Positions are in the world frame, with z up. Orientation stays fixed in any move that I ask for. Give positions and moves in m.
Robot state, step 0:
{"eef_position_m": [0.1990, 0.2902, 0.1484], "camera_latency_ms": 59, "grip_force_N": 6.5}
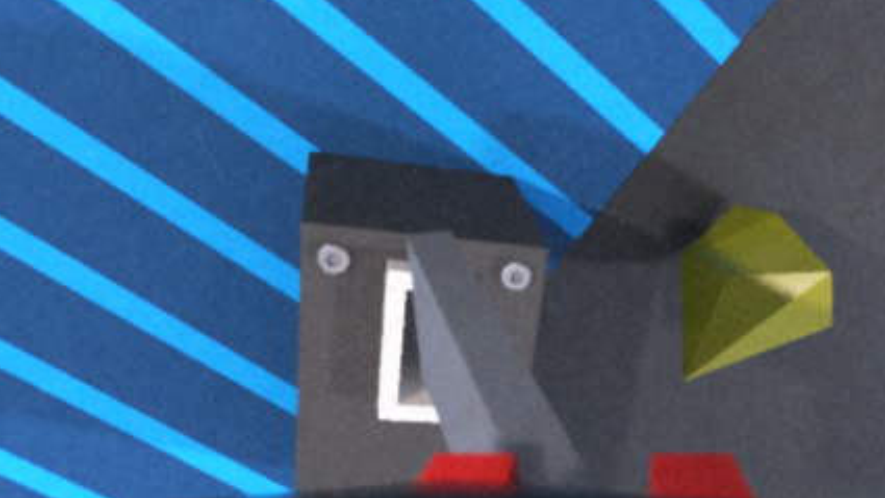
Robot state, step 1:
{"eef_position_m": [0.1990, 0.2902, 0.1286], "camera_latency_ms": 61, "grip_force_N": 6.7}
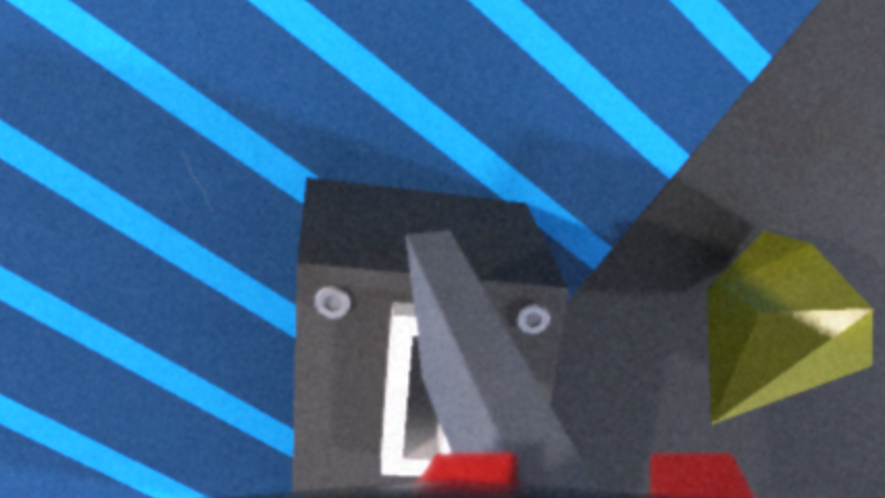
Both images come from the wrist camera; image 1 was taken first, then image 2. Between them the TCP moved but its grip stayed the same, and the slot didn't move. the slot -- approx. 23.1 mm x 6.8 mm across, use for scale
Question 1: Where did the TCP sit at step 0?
[0.1990, 0.2902, 0.1484]
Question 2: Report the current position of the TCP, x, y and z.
[0.1990, 0.2902, 0.1286]
